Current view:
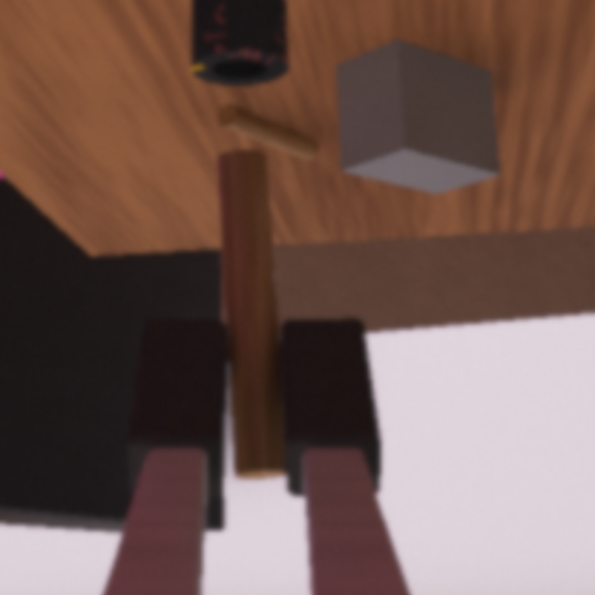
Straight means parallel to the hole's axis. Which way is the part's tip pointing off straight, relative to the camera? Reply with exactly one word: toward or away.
away

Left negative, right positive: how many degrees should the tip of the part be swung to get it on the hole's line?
2°

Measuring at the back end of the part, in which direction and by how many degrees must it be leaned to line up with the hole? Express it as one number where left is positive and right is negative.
+2°
